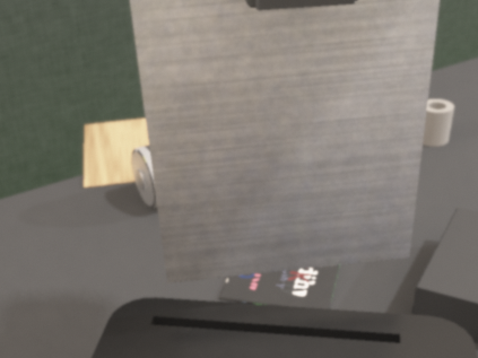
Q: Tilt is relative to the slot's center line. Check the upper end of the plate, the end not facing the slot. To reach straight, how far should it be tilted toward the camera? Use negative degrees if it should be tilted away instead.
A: 2°
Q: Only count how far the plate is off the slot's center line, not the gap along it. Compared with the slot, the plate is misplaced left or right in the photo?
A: Right
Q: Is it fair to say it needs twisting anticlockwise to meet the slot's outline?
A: No
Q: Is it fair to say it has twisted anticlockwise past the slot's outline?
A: Yes
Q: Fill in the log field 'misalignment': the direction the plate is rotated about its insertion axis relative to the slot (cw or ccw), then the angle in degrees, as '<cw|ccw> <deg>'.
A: ccw 15
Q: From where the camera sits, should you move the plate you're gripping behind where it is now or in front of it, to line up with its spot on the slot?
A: In front
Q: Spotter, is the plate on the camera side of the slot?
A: No
